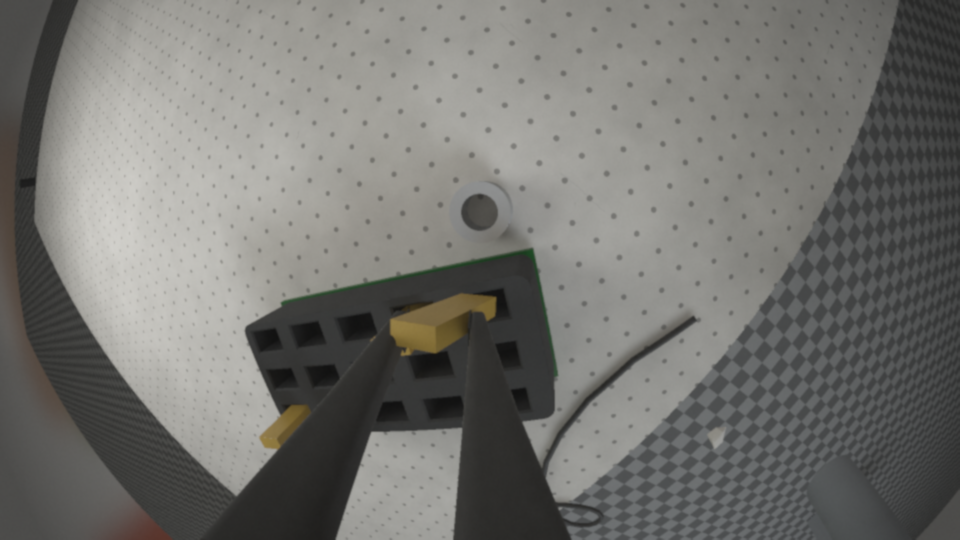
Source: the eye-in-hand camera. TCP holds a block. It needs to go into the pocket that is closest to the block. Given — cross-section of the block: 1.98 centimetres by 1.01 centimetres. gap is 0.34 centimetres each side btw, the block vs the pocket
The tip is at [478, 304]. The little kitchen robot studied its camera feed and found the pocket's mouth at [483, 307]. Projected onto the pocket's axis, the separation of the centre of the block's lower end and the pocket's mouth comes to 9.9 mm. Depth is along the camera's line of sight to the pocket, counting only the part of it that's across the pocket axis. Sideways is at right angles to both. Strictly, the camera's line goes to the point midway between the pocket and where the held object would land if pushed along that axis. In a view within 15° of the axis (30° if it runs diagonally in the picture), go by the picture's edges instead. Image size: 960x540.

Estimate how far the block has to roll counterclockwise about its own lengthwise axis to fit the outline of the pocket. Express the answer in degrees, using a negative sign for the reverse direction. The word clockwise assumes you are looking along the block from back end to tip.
14

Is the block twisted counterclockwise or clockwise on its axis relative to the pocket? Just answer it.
clockwise

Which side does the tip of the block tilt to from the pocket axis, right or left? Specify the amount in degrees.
right, 14 degrees

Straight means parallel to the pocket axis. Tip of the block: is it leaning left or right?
Right.

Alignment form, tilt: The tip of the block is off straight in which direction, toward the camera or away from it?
The tip is off straight by 3° away from the camera.

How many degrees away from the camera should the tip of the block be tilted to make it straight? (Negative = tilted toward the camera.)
-3°

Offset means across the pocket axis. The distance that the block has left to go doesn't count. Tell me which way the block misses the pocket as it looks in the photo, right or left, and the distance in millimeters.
Left, 3.4 millimeters

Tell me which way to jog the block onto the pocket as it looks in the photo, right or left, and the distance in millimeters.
Right, 3.4 millimeters

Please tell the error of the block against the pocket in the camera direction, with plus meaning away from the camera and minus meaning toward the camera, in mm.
-3.9 mm
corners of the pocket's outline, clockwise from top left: [457, 297], [503, 288], [509, 317], [464, 324]
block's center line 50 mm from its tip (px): [434, 325]
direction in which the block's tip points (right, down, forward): [0.36, -0.09, 0.93]
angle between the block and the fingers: 24 degrees
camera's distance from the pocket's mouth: 21.1 cm
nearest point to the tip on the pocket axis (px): [480, 313]
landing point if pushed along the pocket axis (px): [480, 298]
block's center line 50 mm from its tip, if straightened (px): [457, 344]
